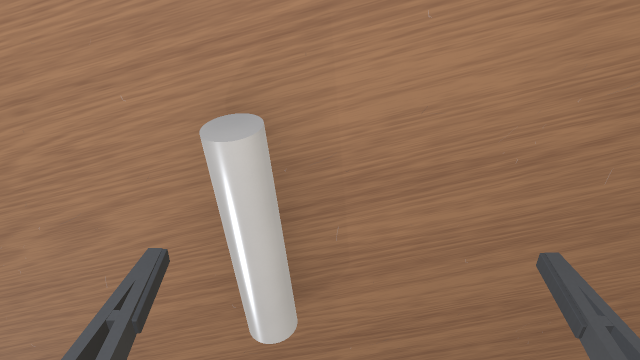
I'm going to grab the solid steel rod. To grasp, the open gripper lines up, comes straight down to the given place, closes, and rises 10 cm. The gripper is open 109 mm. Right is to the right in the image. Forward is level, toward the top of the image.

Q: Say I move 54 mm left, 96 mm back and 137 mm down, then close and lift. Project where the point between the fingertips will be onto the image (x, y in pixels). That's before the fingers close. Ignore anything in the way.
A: (253, 227)

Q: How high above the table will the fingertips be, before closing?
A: 5 mm

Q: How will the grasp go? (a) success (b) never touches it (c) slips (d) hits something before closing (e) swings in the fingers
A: a
